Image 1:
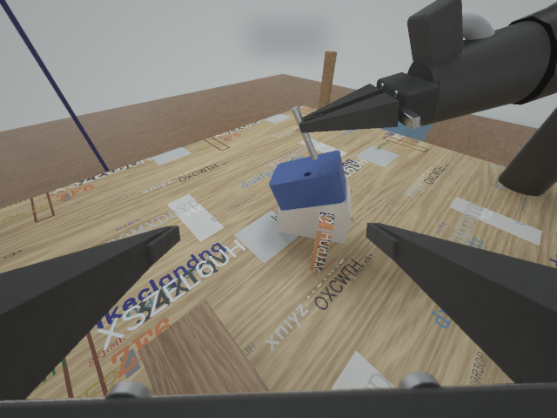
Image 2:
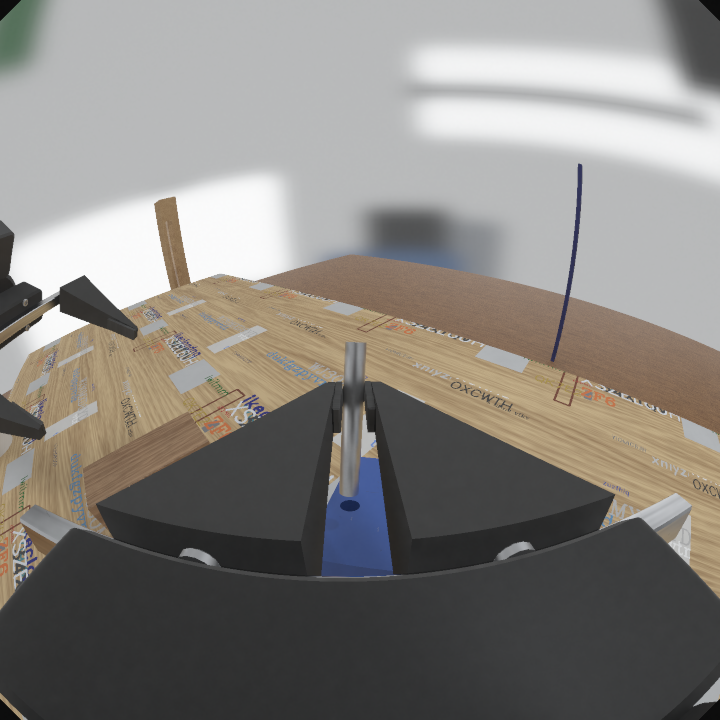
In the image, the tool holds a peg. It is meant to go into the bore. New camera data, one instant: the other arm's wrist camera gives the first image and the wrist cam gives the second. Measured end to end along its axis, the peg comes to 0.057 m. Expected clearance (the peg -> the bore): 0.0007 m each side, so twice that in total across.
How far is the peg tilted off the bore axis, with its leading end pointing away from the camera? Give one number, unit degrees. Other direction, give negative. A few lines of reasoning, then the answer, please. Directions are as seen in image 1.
If it were straight, the peg would be seen about 64° from end-on
It's seen about 67° from end-on
Its tail end leans 67 - 64 = 3° away from the camera, so its leading end points toward the camera
=> -3
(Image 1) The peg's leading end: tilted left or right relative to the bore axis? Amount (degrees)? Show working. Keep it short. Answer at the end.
Leading end at (315, 158)
50 mm back along its center line: (297, 115)
If it were straight, that would be at (302, 113)
The difference has a component of 4.7 px left
At about 1.04 px/mm, that's 4.7 / 1.04 = 4.5 mm
Its tail end leans asin(4.5 / 50) = 5° that way, so its leading end points right
=> 5 deg right
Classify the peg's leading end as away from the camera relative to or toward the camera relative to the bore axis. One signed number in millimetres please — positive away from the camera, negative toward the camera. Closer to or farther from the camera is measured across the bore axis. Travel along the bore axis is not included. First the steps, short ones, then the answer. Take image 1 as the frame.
Image 1: leading end at (315, 158), bore at (307, 174)
Image 2: leading end at (349, 492), bore at (349, 505)
Let g be the gap along the axis, d the offset away from image 1's camera, and s the offset to the right in image 1
s ≈ 13.6 mm
In image 1 it looks 13.8 mm out along the axis: 0.88 g + 0.48 d - 0.01 s = 13.8
In image 2 it looks -0.4 mm across the axis (right is positive): 1.0 d + 0.05 s = -0.4
Solving: g = 16.4 mm, d = -1.1 mm
=> -1.1
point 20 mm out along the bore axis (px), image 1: (302, 159)
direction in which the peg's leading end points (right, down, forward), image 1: [0.43, 0.74, 0.51]
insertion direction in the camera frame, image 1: [0.35, 0.75, 0.57]
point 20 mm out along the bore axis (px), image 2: (350, 467)
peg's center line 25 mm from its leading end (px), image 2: (351, 431)
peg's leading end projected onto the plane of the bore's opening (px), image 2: (348, 524)
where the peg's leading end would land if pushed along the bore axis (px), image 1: (318, 170)
